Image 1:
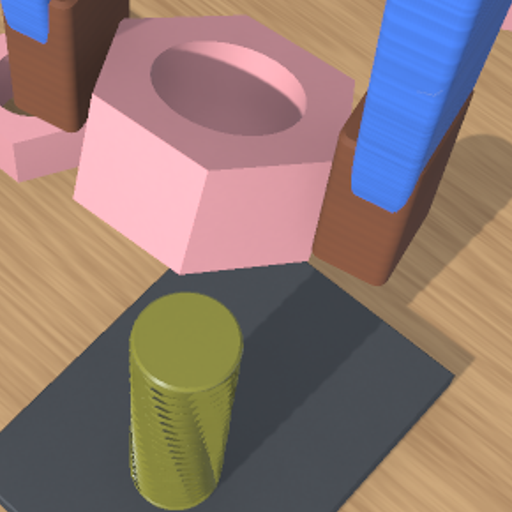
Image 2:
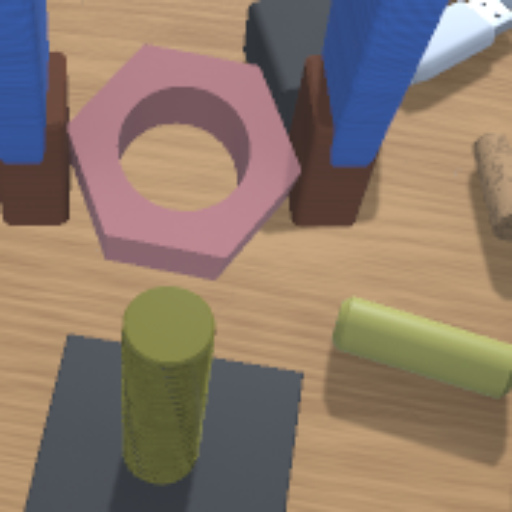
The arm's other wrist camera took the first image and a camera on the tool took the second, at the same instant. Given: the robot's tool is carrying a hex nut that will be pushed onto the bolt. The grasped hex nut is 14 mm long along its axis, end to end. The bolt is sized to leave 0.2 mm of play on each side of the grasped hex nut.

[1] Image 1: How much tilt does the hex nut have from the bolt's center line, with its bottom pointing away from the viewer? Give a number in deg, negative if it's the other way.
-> -20
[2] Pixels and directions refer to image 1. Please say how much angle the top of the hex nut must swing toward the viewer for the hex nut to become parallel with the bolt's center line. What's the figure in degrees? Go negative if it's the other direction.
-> 20
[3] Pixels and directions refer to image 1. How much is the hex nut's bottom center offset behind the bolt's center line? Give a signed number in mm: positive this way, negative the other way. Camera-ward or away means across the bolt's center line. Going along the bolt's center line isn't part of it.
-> -0.1
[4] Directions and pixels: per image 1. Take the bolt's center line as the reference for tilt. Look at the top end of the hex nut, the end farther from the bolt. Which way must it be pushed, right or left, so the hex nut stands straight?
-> Left
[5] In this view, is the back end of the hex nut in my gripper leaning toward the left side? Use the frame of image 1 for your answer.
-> No
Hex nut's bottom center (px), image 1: (200, 190)
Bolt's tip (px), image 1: (187, 339)
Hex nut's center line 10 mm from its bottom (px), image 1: (220, 115)
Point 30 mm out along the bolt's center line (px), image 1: (197, 225)
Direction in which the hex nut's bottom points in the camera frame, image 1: [-0.17, 0.67, 0.72]
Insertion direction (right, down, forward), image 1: [0.00, 0.41, 0.91]
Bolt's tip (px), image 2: (168, 323)
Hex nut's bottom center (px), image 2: (177, 180)
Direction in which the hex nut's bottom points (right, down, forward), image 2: [0.00, 0.12, 0.99]
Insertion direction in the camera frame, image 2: [0.02, 0.48, 0.88]
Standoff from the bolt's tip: 37.6 mm
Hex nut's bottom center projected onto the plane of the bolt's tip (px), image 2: (168, 322)
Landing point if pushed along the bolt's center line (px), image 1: (186, 340)
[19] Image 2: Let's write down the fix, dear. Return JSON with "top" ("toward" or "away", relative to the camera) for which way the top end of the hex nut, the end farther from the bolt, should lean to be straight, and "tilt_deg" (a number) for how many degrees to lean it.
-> {"top": "away", "tilt_deg": 21}
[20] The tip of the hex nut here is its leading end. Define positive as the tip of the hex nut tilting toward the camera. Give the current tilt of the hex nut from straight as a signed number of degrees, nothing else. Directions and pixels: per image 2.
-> -21
